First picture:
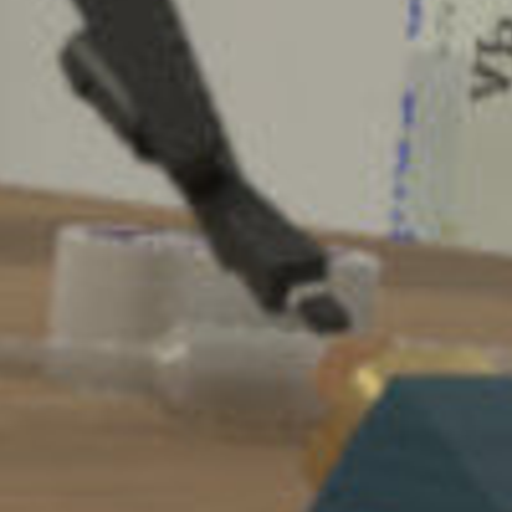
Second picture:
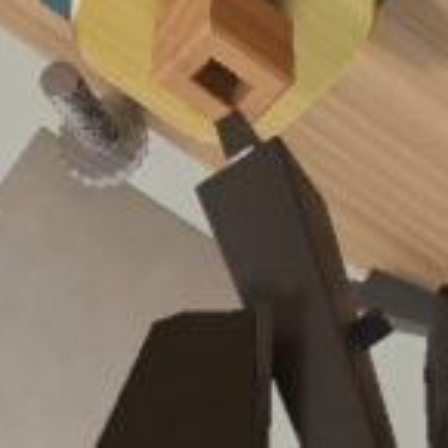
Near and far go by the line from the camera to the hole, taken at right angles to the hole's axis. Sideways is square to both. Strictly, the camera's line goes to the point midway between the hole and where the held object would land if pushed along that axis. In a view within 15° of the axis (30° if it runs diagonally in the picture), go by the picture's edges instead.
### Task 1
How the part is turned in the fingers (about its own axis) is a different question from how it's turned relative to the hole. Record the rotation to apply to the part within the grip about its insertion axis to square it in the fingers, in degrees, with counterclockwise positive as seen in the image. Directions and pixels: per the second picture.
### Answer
-32°
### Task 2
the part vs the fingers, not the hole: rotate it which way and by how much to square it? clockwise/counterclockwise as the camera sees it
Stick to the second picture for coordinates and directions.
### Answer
clockwise, 32°
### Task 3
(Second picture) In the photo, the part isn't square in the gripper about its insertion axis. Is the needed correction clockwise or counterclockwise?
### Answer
Clockwise
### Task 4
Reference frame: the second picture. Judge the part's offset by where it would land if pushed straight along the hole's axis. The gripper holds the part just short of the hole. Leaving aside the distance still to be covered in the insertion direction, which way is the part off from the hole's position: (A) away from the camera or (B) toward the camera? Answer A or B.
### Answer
A
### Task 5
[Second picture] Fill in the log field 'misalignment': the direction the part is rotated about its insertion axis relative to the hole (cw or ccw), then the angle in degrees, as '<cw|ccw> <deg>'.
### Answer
cw 19
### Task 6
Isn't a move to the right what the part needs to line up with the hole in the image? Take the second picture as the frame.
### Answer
No
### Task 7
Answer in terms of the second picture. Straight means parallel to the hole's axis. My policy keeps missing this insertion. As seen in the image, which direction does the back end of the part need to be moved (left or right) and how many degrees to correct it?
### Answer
Left, 10 degrees
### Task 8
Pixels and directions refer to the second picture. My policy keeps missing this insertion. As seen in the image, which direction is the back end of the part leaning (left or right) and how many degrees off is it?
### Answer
Right, 10 degrees
